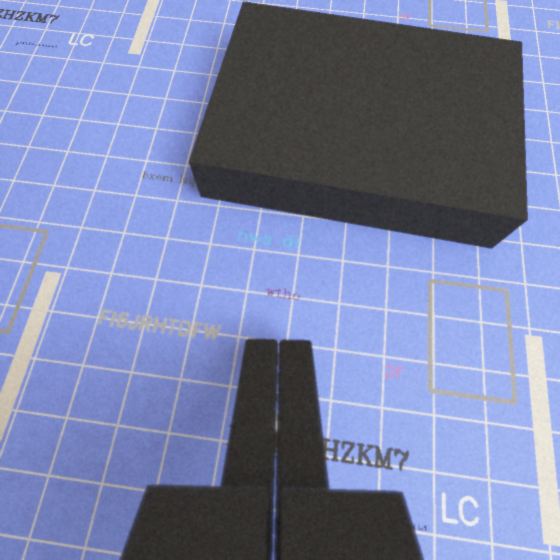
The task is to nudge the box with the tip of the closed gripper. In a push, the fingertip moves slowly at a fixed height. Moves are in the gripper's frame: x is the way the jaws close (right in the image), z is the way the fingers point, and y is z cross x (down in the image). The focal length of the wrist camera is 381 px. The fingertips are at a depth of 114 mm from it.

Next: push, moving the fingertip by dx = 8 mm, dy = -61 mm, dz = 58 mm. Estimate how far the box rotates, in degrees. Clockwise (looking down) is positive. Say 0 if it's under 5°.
15

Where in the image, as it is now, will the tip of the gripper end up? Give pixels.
[304, 127]

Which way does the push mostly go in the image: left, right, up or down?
up

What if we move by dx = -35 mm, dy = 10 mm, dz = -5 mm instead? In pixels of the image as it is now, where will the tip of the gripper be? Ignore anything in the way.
[160, 385]

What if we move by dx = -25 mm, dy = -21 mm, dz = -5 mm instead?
[186, 291]

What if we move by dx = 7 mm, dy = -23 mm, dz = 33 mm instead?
[300, 245]

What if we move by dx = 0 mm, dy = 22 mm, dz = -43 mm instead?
[273, 544]

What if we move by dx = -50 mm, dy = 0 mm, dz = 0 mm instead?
[111, 346]

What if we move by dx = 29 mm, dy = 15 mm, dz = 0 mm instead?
[370, 393]
